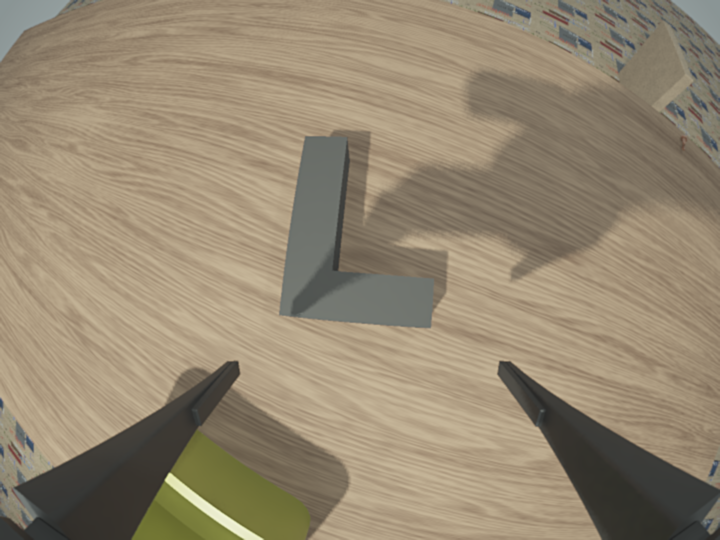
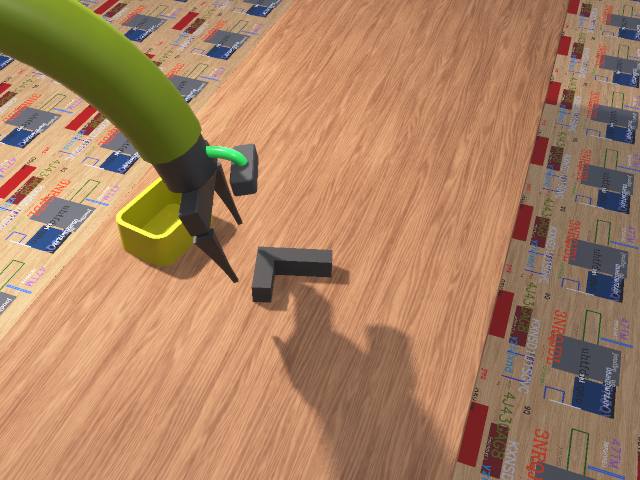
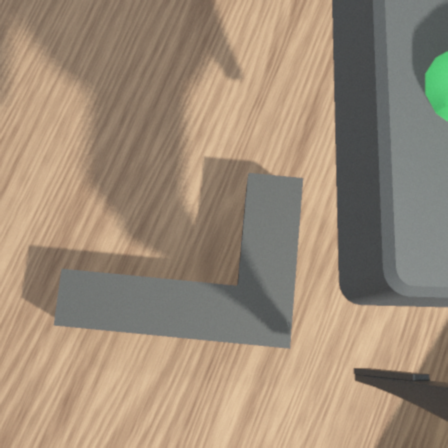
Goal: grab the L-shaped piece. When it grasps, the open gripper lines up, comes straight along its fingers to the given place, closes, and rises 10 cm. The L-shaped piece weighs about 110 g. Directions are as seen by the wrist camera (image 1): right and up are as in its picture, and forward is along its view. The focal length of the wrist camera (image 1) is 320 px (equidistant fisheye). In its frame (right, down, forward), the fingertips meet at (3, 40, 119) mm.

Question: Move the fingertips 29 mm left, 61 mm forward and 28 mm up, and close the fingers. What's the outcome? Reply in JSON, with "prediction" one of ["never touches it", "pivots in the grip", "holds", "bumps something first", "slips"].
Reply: {"prediction": "bumps something first"}

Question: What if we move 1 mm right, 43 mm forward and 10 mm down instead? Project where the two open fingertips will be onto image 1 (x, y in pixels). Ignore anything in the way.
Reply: (271, 362) and (465, 362)

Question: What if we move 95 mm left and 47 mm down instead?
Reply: (99, 426) and (270, 468)

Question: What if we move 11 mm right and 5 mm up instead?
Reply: (265, 356) and (522, 352)

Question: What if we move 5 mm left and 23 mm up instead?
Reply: (225, 310) and (489, 311)

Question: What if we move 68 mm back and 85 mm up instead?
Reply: (146, 71) and (600, 72)

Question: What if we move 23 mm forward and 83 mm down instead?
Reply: (271, 491) and (461, 492)

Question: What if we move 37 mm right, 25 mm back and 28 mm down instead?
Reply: (325, 466) and (590, 437)
